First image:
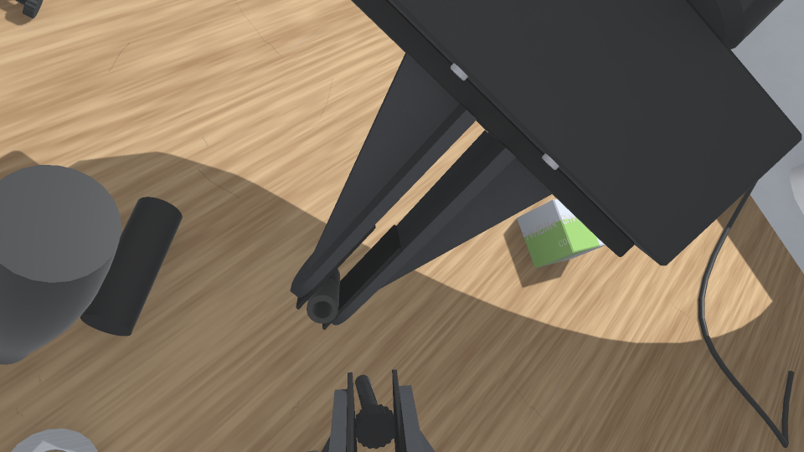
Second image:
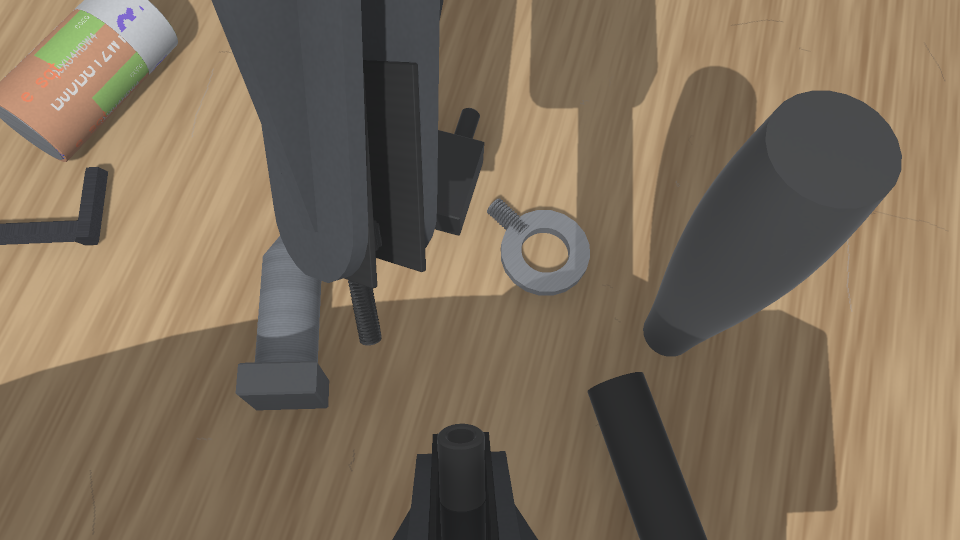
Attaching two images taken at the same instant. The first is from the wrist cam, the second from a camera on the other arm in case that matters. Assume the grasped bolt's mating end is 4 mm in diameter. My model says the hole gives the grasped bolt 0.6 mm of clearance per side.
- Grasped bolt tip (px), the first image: (362, 381)
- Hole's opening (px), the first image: (322, 310)
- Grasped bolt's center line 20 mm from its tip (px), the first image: (375, 428)
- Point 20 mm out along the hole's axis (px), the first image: (318, 346)
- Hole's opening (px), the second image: (460, 434)
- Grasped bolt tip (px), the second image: (370, 340)
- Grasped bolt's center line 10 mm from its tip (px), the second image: (361, 289)
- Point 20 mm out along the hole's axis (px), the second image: (458, 334)
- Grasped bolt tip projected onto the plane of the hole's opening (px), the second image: (377, 435)
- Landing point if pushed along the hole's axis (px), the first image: (361, 344)

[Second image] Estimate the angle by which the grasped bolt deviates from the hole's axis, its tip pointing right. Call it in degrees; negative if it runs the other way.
5.7

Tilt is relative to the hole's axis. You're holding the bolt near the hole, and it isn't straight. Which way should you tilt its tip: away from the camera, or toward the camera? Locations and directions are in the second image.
toward

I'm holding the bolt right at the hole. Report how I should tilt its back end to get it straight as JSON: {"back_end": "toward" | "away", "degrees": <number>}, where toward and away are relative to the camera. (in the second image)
{"back_end": "away", "degrees": 5.6}

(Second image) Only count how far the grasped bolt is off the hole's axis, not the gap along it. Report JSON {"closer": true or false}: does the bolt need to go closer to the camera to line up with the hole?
{"closer": true}

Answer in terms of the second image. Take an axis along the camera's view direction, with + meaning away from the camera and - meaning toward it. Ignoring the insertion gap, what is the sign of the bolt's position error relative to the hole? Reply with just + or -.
+
